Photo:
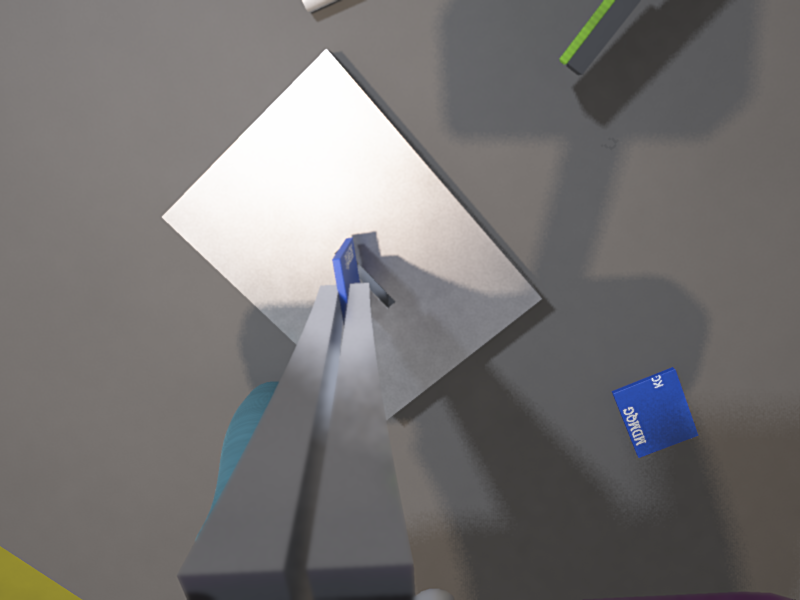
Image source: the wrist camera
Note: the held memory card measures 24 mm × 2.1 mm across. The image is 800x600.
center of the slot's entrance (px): [365, 278]
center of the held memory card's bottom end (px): [355, 275]
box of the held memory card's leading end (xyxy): [345, 237, 364, 312]
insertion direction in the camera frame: [0.00, -0.35, 0.94]
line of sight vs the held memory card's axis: 14.6°
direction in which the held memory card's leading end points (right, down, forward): [0.02, -0.27, 0.96]
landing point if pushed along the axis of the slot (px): [357, 269]
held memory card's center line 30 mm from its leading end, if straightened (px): [347, 310]
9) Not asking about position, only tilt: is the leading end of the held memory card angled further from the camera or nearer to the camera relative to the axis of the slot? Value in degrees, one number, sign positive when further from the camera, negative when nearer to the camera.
+4.1
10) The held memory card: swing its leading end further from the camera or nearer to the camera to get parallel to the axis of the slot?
nearer
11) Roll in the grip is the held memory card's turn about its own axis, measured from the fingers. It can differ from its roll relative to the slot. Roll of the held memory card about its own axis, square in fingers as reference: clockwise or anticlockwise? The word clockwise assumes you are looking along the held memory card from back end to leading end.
anticlockwise
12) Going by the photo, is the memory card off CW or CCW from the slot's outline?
It's off 33.8° CW.
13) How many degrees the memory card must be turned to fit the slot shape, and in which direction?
33.8° counterclockwise
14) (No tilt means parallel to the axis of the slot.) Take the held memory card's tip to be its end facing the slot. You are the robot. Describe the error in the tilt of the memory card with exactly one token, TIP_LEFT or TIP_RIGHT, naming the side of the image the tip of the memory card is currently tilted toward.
TIP_RIGHT
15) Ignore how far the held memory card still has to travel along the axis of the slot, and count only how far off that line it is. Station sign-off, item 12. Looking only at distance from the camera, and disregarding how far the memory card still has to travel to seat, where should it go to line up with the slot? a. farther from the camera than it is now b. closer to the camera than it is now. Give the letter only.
a
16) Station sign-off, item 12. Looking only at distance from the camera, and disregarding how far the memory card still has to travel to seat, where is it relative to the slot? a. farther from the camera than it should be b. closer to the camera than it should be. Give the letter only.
b
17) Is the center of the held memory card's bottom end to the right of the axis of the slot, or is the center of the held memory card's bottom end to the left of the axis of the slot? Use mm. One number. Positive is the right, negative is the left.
-3.3
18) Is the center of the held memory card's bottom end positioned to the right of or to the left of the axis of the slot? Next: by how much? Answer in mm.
left, 3.3 mm
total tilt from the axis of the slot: 4.6°
